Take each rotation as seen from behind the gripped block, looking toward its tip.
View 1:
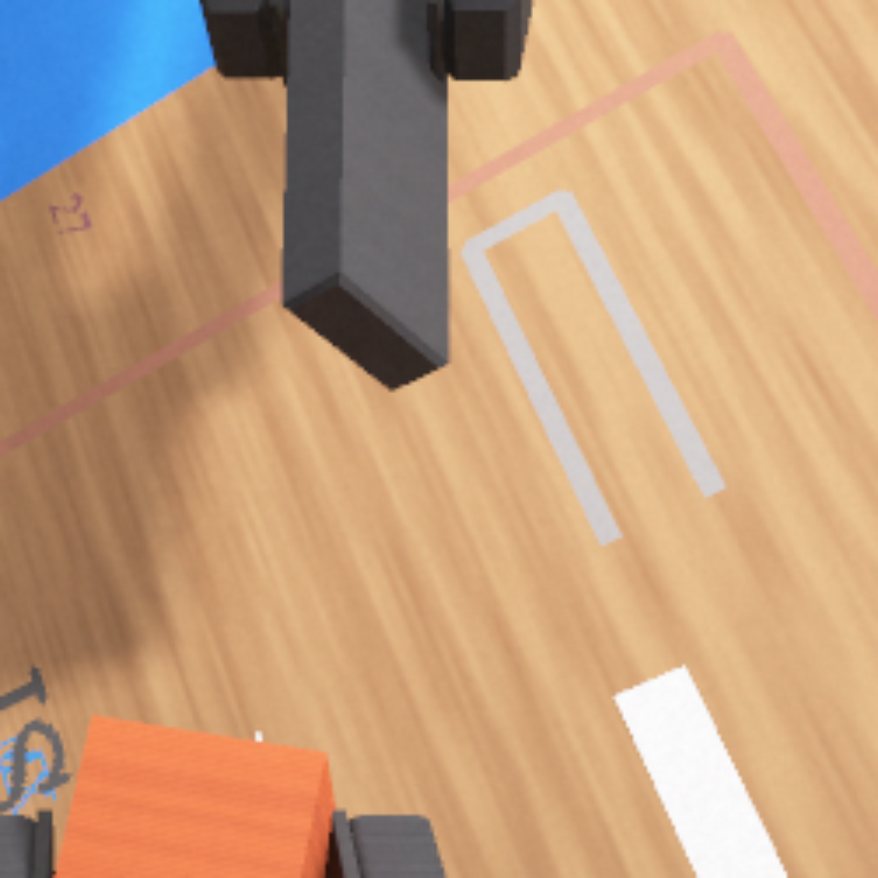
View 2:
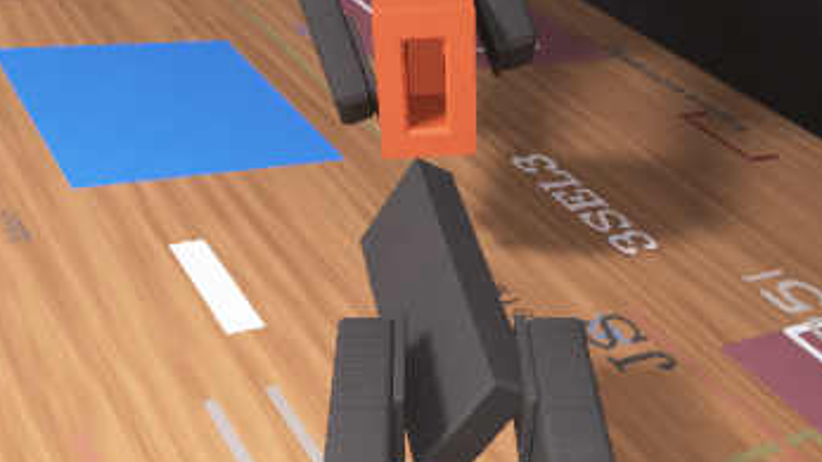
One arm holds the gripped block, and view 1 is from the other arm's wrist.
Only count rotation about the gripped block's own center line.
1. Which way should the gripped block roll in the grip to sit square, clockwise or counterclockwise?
counterclockwise
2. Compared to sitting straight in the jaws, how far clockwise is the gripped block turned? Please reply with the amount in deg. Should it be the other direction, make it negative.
32
